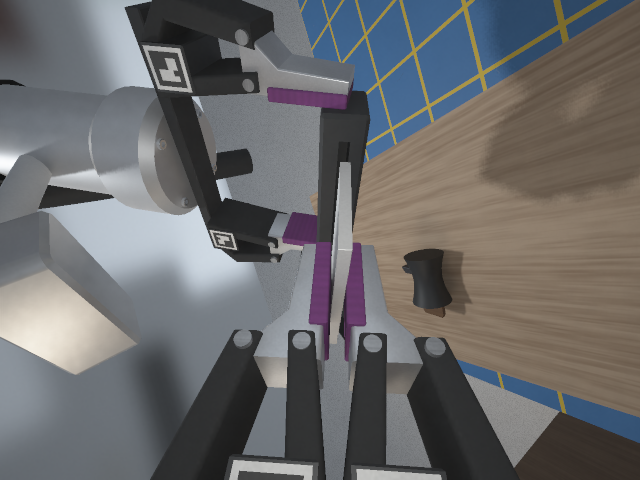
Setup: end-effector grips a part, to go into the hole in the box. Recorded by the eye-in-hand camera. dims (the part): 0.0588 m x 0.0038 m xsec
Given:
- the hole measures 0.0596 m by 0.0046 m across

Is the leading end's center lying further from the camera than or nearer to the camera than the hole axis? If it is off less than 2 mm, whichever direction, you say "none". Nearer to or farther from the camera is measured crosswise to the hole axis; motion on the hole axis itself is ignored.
none
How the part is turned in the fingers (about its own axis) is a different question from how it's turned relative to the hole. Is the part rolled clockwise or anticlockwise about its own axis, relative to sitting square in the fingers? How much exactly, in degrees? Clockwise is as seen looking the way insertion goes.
clockwise, 4 degrees
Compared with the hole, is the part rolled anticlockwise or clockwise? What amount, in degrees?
0 degrees
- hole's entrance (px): (338, 200)
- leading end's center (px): (339, 220)
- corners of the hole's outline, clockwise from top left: (338, 141), (350, 142), (338, 242), (330, 242)
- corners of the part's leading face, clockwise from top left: (340, 161), (350, 162), (338, 262), (331, 262)
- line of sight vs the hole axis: 38 degrees
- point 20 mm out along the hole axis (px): (338, 229)
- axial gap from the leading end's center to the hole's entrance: 14.4 mm
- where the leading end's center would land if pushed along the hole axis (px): (339, 200)
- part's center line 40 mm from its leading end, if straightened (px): (337, 299)
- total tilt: 0 degrees
